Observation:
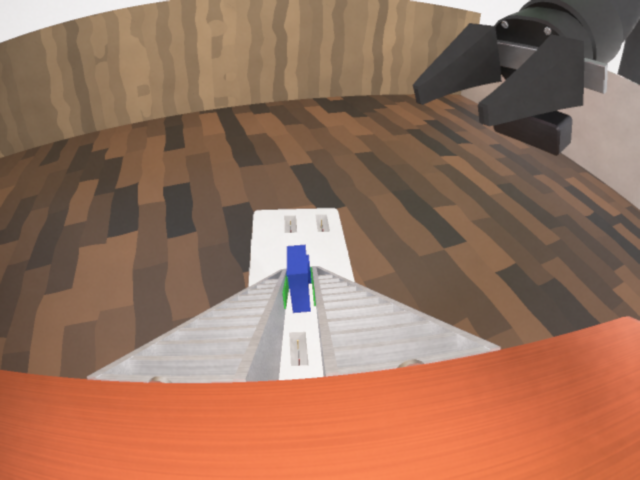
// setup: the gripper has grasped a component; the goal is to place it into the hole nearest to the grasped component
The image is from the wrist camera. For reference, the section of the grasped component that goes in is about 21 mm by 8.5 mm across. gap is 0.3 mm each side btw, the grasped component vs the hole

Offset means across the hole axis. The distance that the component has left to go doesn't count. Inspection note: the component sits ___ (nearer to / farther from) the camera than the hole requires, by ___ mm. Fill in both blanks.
Farther from, 10.0 mm

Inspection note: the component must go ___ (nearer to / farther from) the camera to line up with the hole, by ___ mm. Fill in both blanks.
Nearer to, 10.0 mm

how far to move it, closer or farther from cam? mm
closer, 10.0 mm

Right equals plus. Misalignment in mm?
1.4 mm

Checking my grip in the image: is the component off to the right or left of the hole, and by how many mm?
Right, 1.4 mm

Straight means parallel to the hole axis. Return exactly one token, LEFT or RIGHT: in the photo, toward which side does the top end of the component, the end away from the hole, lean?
LEFT

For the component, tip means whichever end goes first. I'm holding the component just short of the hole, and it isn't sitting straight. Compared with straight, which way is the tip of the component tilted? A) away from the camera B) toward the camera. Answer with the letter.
B
